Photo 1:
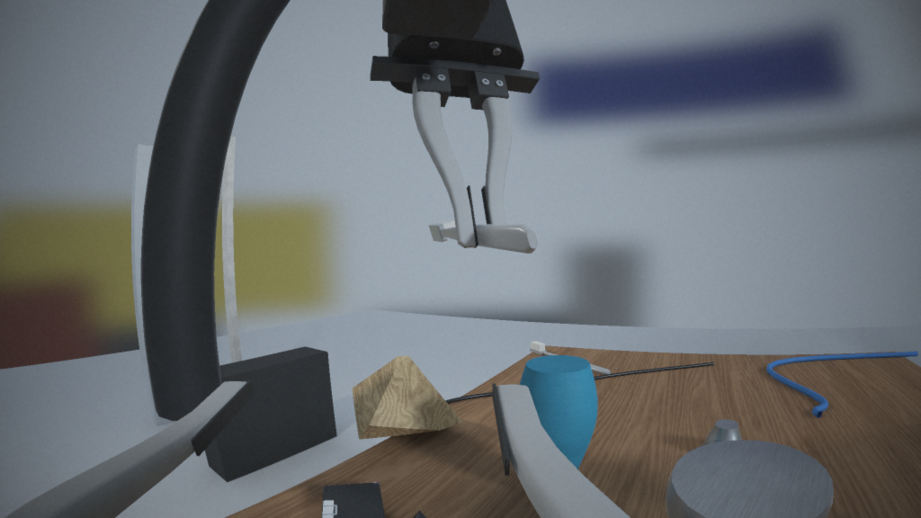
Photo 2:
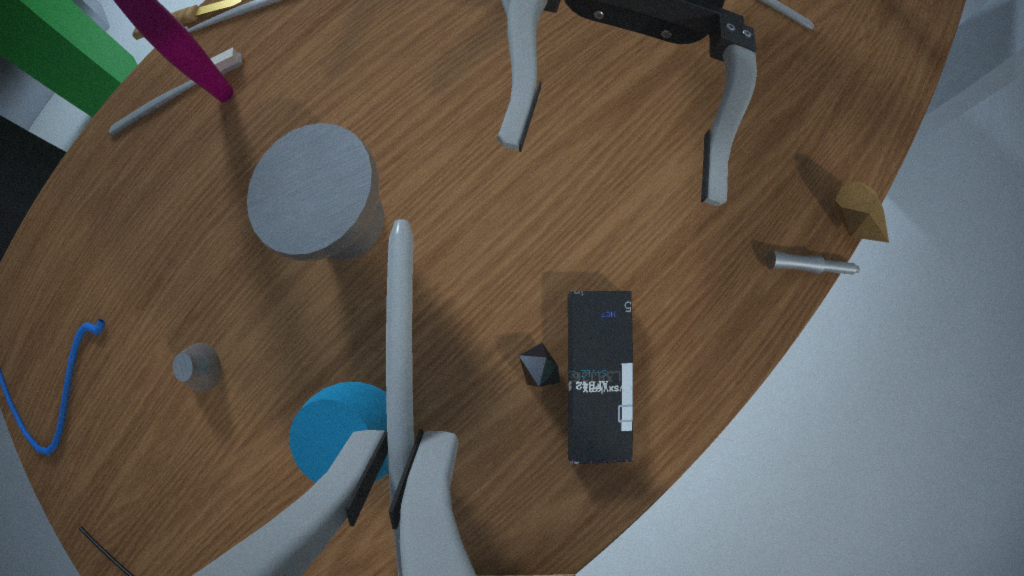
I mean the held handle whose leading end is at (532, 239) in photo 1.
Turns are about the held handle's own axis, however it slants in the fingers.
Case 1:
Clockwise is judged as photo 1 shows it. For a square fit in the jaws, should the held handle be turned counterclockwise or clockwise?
clockwise

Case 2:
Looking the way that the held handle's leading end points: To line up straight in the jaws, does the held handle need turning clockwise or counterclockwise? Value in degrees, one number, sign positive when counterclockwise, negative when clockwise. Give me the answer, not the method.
17

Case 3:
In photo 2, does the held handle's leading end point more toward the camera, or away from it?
away
